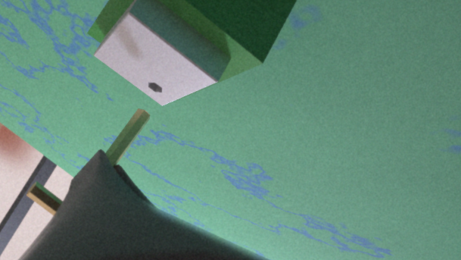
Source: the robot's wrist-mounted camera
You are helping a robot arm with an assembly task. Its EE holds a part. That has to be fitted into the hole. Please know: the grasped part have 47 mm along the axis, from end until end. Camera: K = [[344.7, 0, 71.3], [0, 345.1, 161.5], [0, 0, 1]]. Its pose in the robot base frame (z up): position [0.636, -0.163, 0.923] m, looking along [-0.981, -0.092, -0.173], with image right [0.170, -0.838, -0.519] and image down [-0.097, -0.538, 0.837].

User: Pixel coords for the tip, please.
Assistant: (144, 113)

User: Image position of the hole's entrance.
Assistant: (155, 87)

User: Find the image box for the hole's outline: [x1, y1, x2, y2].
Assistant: [148, 82, 162, 92]

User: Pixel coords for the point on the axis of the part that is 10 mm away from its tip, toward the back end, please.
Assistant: (128, 135)

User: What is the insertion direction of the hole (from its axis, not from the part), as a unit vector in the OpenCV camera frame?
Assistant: [0.52, -0.84, 0.17]

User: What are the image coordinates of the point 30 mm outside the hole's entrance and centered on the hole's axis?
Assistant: (111, 160)

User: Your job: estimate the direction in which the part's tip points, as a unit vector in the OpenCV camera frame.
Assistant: [0.59, -0.79, 0.16]

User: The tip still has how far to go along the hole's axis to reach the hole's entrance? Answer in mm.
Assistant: 9 mm

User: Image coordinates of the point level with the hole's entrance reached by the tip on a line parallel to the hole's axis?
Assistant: (157, 91)

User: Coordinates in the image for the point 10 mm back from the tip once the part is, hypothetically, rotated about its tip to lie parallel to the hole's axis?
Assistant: (130, 136)

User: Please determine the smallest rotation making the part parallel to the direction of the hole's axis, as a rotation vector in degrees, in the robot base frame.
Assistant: [5, 1, 0]

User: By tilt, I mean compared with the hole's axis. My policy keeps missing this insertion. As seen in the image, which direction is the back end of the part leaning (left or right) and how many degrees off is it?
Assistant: Left, 5 degrees

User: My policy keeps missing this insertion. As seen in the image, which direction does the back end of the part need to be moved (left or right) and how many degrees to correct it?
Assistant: Right, 5 degrees

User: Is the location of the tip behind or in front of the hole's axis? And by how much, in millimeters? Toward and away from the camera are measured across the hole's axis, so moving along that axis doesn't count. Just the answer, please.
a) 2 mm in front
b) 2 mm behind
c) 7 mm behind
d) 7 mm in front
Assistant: b

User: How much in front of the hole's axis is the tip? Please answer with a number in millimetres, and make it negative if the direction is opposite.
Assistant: -2

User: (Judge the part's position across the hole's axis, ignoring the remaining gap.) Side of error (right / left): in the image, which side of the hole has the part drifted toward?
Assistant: Right

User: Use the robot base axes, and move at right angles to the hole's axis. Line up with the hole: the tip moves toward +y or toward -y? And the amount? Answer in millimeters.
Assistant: 2 mm +y

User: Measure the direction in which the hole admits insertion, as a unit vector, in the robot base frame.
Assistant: [0.00, 0.00, -1.00]

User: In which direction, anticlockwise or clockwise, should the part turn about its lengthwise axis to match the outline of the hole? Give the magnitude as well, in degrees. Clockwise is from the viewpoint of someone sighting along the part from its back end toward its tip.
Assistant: Unclear from this view: probably between 22° clockwise and 7° anticlockwise. I'd look again from closer, or from another side.
